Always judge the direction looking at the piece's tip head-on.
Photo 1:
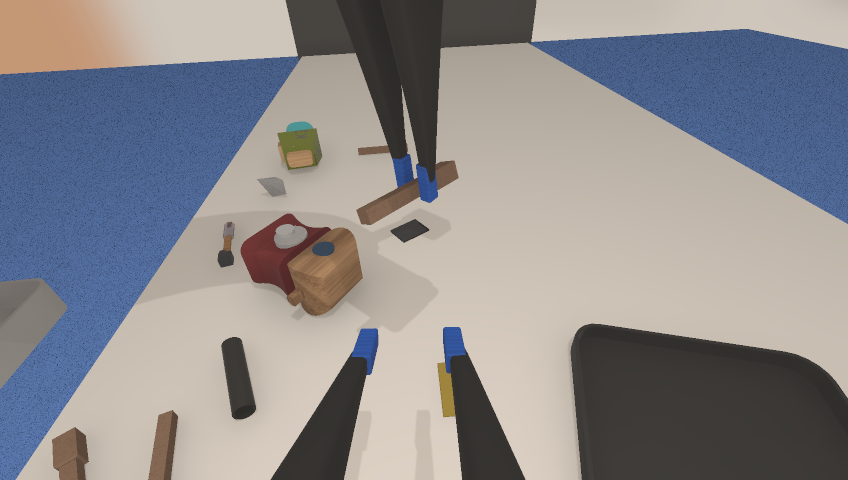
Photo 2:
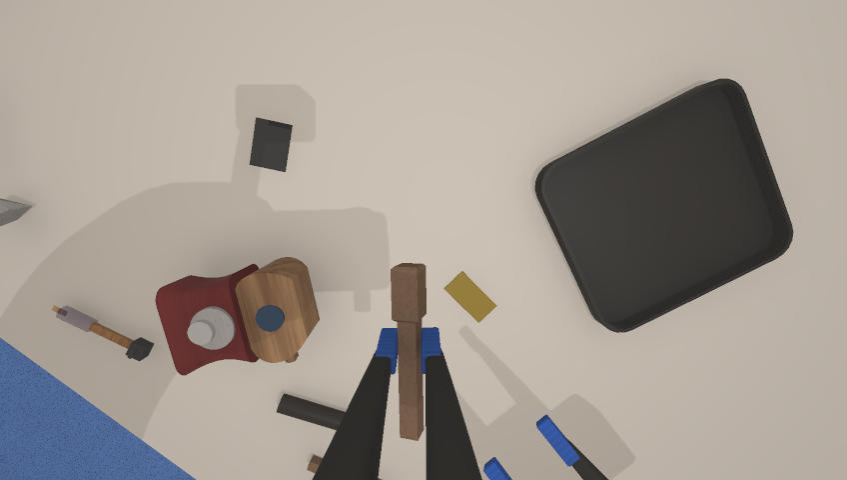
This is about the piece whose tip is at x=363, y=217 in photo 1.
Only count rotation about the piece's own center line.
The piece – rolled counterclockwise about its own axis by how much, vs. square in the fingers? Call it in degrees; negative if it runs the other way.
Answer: 18
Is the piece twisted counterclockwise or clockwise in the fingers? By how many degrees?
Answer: Counterclockwise, 18°
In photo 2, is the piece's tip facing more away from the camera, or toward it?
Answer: Away
